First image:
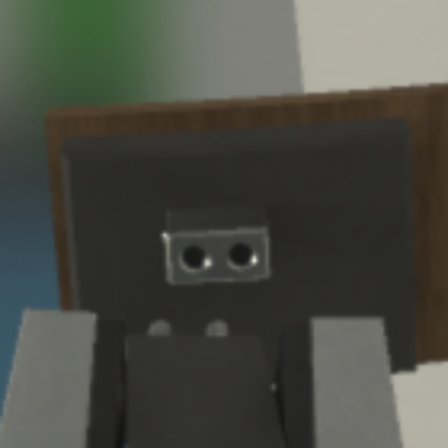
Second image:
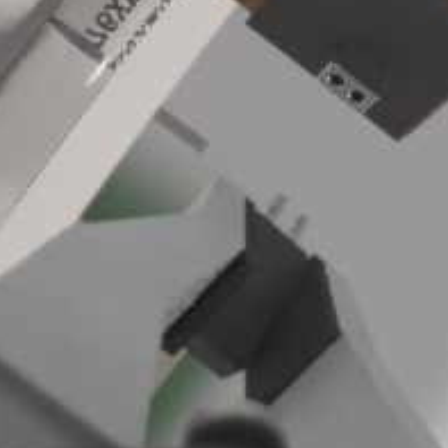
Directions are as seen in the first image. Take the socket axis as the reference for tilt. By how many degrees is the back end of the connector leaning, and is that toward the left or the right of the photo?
3°, toward the right.
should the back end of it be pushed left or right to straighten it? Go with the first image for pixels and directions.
left
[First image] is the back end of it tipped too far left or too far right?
right
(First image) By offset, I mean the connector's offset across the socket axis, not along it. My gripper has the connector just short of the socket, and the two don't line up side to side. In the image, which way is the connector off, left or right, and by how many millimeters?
Left, 3 mm
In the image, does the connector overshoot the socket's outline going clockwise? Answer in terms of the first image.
Yes.
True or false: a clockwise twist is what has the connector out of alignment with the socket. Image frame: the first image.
True
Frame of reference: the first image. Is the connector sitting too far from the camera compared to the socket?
No
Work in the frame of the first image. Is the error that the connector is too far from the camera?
No
